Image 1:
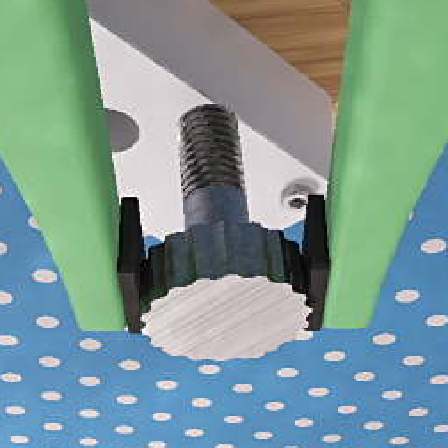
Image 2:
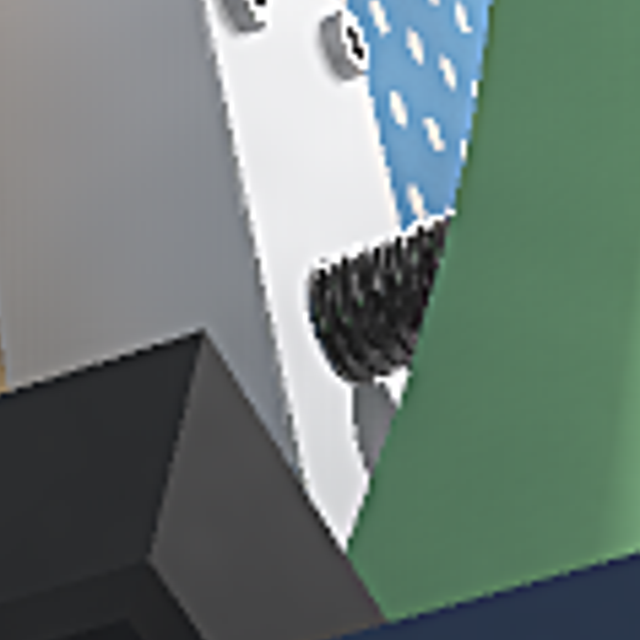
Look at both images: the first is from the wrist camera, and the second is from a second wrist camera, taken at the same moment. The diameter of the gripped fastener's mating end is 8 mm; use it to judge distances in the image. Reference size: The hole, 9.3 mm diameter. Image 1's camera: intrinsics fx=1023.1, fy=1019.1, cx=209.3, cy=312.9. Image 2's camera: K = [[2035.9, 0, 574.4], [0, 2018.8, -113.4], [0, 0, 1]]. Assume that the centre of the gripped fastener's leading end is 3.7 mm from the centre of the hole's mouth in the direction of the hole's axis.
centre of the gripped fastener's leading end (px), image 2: (336, 325)
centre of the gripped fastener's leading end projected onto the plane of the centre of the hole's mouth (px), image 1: (207, 101)

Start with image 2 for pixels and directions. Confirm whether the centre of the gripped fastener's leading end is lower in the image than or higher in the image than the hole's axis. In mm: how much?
higher, 7 mm

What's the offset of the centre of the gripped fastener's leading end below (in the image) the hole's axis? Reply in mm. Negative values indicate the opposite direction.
-7
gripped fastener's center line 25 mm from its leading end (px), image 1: (223, 291)
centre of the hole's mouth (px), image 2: (382, 438)
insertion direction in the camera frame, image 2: [-0.93, 0.32, 0.18]
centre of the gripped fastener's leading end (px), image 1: (207, 123)

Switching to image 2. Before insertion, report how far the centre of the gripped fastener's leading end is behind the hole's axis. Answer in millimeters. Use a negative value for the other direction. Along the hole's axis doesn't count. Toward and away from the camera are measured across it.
-13

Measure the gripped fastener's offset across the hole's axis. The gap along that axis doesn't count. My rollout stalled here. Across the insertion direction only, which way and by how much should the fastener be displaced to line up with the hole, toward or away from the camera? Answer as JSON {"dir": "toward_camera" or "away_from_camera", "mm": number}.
{"dir": "away_from_camera", "mm": 13}
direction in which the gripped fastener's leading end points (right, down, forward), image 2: [-0.90, 0.38, 0.21]
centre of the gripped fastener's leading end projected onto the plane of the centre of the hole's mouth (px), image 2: (279, 343)
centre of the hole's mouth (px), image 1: (105, 131)
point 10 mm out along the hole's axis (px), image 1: (101, 191)
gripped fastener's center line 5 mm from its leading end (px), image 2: (412, 296)
